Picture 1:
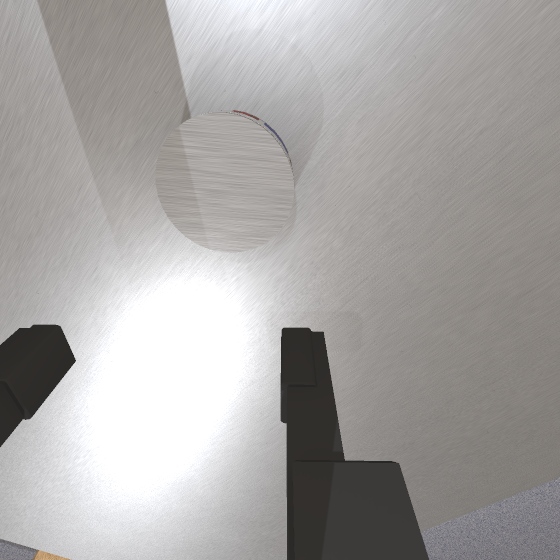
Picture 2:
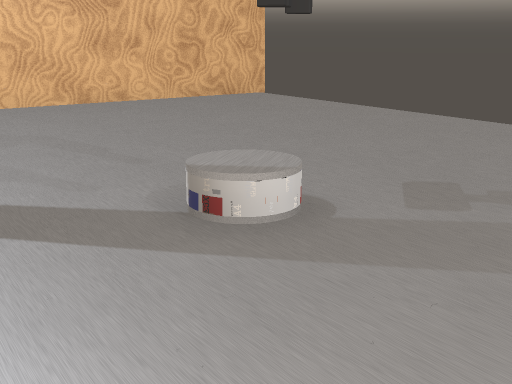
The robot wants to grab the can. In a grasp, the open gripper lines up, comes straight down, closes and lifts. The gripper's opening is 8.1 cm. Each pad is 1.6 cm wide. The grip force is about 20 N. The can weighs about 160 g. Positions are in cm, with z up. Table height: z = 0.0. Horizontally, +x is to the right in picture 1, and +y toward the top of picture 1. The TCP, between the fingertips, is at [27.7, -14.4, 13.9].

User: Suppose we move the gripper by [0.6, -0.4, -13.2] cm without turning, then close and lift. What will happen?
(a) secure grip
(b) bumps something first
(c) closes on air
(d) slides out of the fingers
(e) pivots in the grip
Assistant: d

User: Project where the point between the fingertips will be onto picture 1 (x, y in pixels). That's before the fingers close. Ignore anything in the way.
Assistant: [236, 228]

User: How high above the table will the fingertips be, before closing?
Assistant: 0.7 cm

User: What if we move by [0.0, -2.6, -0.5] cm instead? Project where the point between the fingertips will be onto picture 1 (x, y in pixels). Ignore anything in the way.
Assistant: [188, 382]

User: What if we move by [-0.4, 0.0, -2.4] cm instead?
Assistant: [182, 308]

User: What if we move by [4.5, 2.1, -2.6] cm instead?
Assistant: [292, 264]

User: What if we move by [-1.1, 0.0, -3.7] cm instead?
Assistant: [176, 292]
